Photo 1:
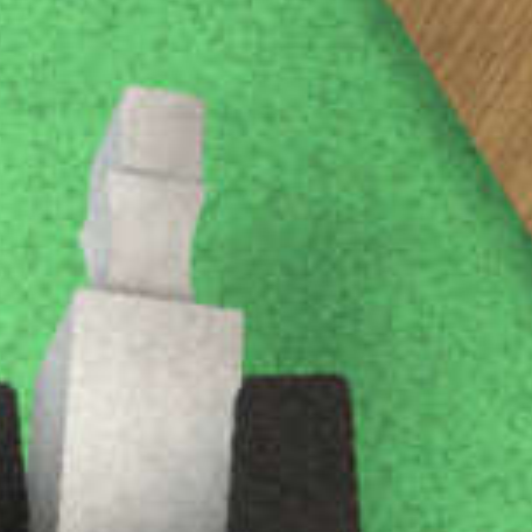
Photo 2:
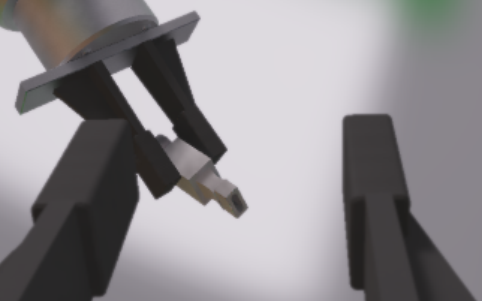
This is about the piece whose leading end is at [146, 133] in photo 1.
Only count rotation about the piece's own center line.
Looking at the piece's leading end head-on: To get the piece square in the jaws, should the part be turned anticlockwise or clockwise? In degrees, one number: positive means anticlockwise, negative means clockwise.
-18
